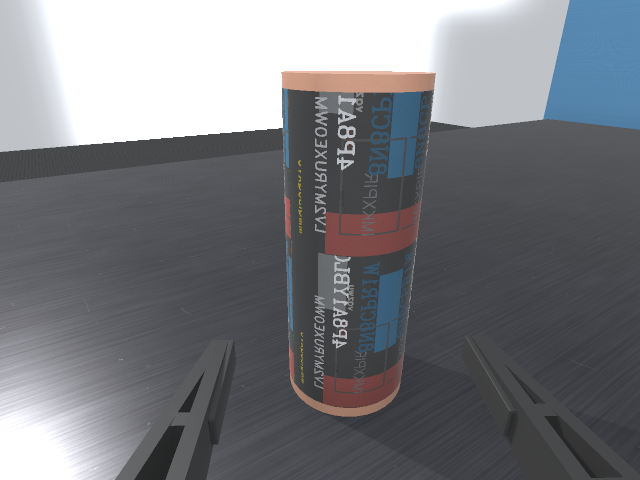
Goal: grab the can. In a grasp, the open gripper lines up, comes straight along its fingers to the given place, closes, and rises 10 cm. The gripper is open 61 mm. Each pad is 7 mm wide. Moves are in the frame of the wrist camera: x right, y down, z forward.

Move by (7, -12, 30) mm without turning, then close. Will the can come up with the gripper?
No.

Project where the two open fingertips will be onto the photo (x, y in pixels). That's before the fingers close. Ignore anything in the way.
(273, 290) and (451, 288)

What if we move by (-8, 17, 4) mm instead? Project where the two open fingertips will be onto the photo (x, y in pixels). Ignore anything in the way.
(209, 410) and (430, 405)

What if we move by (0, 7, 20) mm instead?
(248, 357) and (440, 353)
